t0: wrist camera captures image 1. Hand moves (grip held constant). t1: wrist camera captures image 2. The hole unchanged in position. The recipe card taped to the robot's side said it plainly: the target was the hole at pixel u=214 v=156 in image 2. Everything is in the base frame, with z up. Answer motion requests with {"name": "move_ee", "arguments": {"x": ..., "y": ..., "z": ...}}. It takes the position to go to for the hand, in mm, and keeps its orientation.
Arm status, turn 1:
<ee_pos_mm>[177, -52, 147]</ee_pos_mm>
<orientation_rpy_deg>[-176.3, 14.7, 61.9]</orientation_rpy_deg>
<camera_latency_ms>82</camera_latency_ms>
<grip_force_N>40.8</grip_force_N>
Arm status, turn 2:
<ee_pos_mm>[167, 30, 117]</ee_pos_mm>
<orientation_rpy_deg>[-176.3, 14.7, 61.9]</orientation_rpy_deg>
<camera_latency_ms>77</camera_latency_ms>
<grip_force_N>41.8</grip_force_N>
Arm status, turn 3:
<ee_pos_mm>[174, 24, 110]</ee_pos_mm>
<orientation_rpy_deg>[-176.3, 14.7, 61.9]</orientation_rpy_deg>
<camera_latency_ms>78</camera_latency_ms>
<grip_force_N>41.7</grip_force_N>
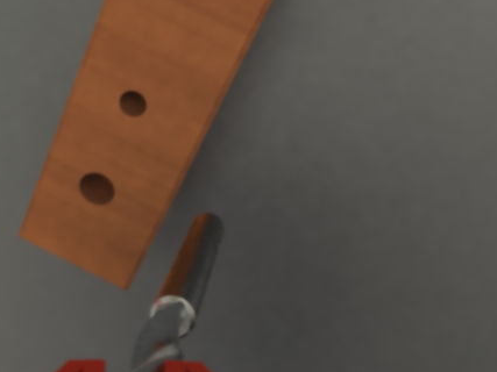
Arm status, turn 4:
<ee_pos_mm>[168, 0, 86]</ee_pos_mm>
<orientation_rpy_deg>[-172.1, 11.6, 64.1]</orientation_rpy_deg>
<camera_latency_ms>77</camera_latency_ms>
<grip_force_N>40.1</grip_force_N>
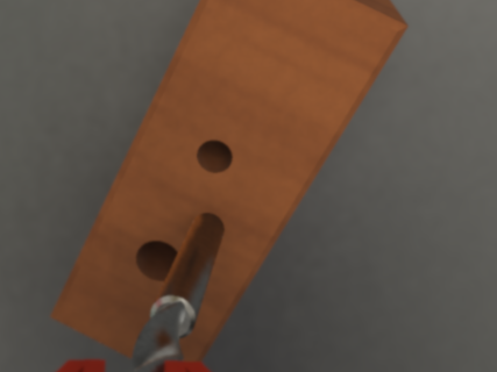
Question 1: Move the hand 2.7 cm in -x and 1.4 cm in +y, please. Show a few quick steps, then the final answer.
Now at [168, 0, 86]
Move by [-27, 14, 0]
x: 168 - 27 = 141
y: 0 + 14 = 14
z: 86 + 0 = 86
Final answer: {"name": "move_ee", "arguments": {"x": 141, "y": 14, "z": 86}}
